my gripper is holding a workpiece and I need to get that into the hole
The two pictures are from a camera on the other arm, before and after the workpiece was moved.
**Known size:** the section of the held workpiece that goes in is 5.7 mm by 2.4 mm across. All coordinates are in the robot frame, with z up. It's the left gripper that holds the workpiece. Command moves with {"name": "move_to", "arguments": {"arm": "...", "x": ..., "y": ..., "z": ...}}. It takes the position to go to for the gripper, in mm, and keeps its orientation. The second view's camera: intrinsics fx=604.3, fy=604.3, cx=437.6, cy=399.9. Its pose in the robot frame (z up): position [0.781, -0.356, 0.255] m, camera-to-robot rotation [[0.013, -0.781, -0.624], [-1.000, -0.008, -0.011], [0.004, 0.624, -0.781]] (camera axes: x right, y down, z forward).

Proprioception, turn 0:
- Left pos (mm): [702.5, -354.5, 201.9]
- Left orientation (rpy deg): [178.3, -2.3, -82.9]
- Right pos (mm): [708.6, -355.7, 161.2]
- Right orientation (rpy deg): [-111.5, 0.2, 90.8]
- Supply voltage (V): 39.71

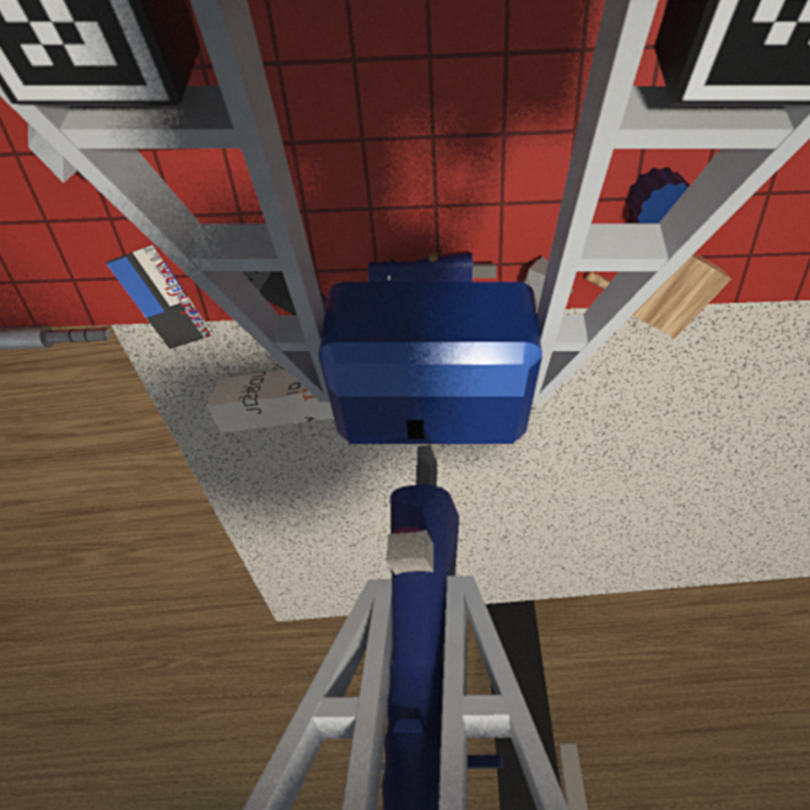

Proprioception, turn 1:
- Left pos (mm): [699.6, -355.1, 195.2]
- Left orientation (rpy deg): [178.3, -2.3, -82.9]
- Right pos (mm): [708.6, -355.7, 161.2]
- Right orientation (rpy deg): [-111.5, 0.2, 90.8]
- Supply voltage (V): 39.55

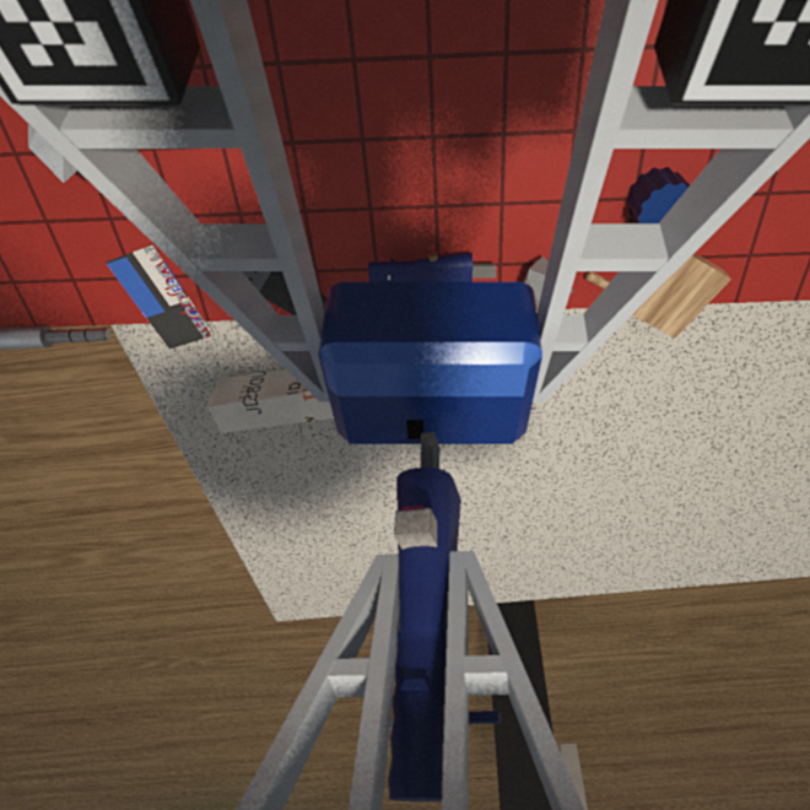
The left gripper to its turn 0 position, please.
{"name": "move_to", "arguments": {"arm": "left", "x": 702.5, "y": -354.5, "z": 201.9}}
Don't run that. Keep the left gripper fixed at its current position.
{"name": "move_to", "arguments": {"arm": "left", "x": 699.6, "y": -355.1, "z": 195.2}}
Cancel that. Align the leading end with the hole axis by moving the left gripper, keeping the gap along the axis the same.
{"name": "move_to", "arguments": {"arm": "left", "x": 702.7, "y": -352.3, "z": 196.0}}
